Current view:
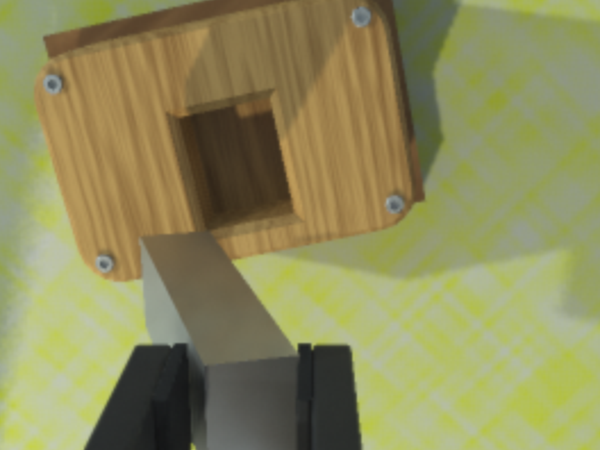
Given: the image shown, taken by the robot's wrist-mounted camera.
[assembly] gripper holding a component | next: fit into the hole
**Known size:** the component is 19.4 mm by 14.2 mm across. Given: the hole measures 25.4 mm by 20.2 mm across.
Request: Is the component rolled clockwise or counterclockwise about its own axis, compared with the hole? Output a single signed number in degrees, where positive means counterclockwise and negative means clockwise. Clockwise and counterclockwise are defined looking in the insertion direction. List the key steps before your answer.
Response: Across its tip, its midline runs from (142, 281) to (211, 275)
Matched to the hole, that would run from (143, 288) to (210, 269)
So it's rolled about 12° clockwise
So: -12
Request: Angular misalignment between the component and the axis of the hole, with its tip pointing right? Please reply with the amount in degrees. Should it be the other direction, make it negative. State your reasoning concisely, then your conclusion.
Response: Tip at (177, 278)
50 mm back along its center line: (229, 375)
If it were straight, that would be at (139, 365)
The difference has a component of 87.9 px right
At about 6.19 px/mm, that's 87.9 / 6.19 = 14.2 mm
Its back end leans asin(14.2 / 50) = 16° that way, so its tip points left
So: -16
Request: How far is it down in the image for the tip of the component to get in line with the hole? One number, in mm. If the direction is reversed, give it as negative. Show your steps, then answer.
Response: Tip at (177, 278), hole at (236, 167)
Gap along the axis ≈ 18.8 mm
Pushed straight in, it lands at (187, 255)
Its miss has a component of 87.9 px down in the image
Scale that way ≈ 4.51 px/mm
Offset = 87.9 / 4.51 = 19.5 mm
So: -19.5
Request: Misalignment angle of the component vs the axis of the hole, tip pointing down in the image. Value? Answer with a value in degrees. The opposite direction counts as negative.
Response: -3
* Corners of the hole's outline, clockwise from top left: (176, 118), (269, 98), (294, 215), (205, 233)
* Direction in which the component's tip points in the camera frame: [-0.29, -0.40, 0.87]
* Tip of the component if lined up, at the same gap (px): (230, 184)
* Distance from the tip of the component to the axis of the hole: 22.6 mm
